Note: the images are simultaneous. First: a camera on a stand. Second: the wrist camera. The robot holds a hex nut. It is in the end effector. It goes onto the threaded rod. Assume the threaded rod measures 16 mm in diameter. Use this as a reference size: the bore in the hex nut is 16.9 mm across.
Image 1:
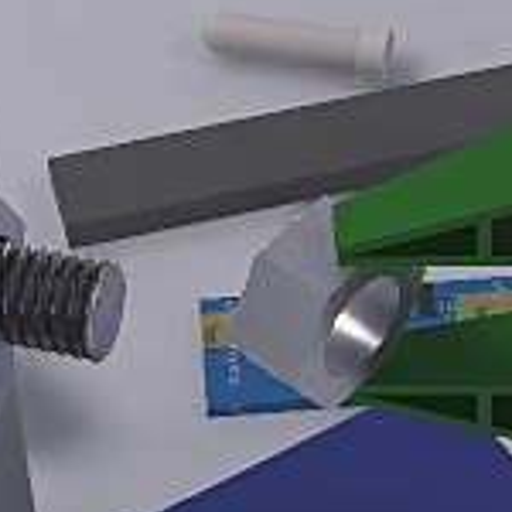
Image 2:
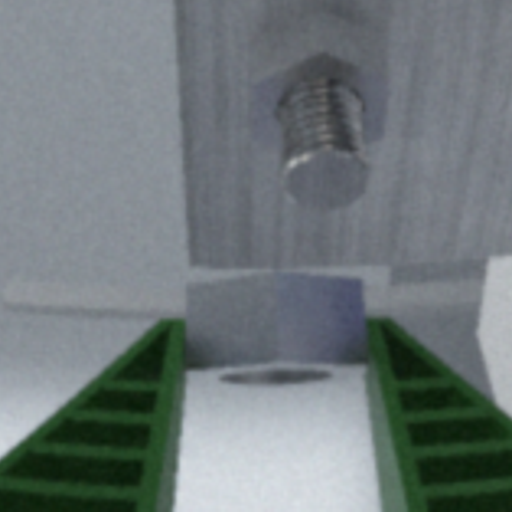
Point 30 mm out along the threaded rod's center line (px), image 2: (339, 319)
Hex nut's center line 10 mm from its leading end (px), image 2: (275, 354)
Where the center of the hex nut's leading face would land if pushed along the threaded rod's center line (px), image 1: (114, 246)
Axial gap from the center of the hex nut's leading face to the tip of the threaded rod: 28 mm

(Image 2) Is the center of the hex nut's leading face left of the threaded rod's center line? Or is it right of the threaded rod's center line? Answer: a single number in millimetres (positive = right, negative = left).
-10

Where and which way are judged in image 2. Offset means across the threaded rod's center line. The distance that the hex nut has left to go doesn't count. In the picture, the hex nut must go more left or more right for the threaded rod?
More right
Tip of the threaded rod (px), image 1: (109, 313)

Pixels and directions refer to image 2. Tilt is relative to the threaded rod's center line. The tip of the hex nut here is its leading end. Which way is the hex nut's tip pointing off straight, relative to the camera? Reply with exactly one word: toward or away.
toward

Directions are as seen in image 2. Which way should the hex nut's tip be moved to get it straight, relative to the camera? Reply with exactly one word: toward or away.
away
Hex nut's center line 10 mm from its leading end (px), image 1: (343, 314)
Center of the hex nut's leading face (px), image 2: (273, 292)

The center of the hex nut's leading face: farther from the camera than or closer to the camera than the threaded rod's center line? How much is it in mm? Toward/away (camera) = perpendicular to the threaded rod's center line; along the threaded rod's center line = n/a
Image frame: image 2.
5 mm closer

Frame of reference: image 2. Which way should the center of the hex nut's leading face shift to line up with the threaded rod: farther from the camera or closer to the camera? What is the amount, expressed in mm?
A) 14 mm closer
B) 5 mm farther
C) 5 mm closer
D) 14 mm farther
B
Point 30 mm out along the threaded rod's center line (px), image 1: (299, 352)
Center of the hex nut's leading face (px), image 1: (291, 282)
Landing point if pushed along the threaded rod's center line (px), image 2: (269, 166)
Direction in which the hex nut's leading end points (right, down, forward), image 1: [-0.74, -0.51, 0.43]
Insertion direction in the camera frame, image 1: [-0.95, -0.21, 0.23]
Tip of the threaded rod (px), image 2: (326, 183)
